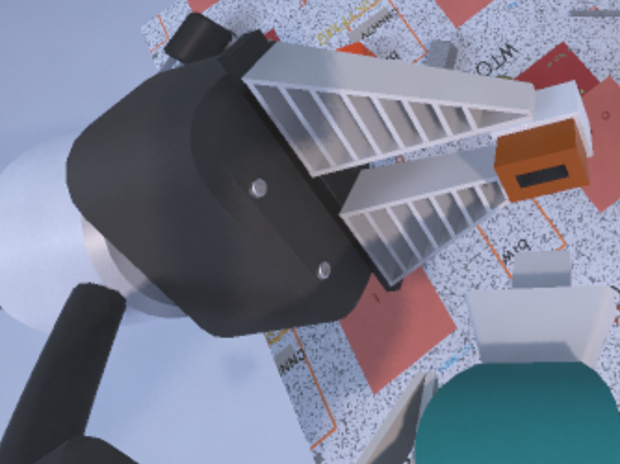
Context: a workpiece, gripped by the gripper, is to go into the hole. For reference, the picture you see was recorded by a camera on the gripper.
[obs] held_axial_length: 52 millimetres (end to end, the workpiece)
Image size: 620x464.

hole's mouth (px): (542, 176)
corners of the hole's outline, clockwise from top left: (514, 176), (564, 163), (569, 176), (520, 188)
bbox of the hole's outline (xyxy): [514, 163, 569, 188]
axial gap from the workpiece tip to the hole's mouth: 22.8 mm
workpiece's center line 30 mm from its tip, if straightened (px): (543, 395)
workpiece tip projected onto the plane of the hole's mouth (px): (543, 184)
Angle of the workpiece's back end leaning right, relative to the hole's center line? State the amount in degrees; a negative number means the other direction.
-2.7
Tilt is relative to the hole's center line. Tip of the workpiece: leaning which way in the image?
Right
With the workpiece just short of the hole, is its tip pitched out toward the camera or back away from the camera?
Out toward the camera
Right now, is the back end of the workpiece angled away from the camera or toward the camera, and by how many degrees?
Away from the camera, 5.5 degrees
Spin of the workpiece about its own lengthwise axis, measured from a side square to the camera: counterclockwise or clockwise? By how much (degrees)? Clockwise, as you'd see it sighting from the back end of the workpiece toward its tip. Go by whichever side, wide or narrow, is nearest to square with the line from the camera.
counterclockwise, 11.1°
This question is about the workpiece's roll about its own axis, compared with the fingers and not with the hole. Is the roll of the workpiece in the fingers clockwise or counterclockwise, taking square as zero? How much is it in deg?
counterclockwise, 9.2°
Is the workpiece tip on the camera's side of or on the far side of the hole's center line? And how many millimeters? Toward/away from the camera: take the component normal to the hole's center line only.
far side, 2.6 mm
